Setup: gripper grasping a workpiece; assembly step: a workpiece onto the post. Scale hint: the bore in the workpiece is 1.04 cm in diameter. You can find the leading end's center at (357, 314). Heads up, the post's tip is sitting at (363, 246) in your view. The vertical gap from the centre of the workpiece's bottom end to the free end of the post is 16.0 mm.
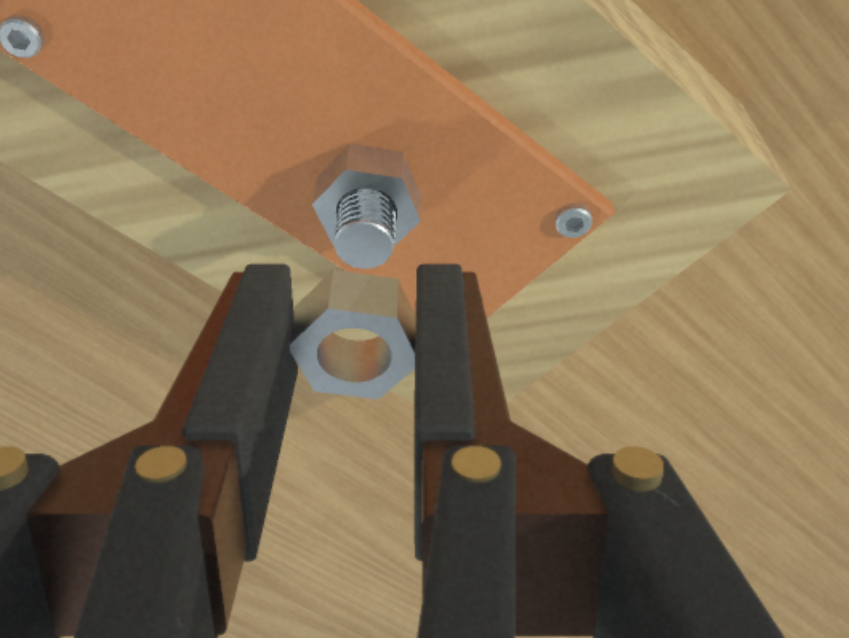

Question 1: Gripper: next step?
It's lined up and straight, so slide it straight on.
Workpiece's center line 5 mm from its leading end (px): (355, 338)
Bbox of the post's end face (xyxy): [333, 222, 393, 269]
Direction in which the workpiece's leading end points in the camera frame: [-0.01, -0.60, 0.80]
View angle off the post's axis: 38°
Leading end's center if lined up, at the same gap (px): (357, 313)
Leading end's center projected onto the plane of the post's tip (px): (363, 247)
